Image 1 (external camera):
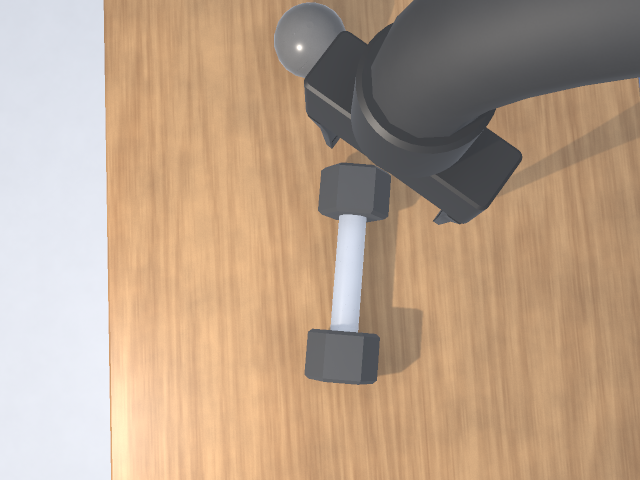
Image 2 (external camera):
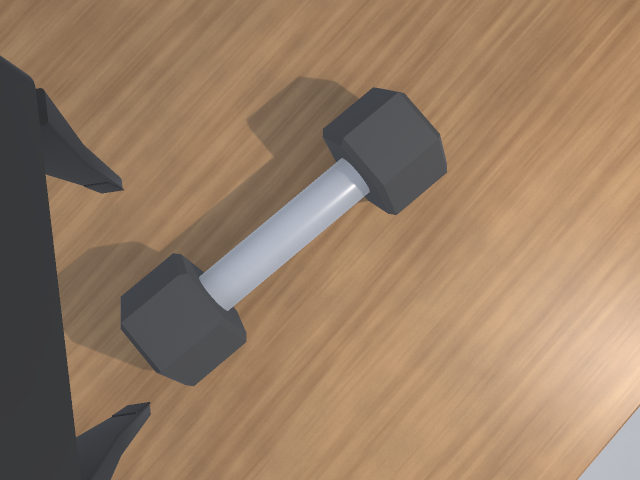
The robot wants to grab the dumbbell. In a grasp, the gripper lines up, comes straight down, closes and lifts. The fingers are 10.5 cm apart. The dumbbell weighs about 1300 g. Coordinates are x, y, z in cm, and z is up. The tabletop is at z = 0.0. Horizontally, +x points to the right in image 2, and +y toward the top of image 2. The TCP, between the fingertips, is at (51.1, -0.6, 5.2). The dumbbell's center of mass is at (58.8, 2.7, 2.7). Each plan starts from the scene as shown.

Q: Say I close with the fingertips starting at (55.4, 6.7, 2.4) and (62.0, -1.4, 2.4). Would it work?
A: Yes.

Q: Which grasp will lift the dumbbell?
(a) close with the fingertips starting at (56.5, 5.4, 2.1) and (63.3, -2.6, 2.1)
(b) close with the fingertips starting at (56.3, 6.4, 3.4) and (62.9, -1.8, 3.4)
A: (a)

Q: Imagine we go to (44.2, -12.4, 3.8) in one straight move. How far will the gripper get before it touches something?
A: About 6.7 cm

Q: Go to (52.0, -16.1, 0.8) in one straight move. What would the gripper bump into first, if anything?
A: The dumbbell
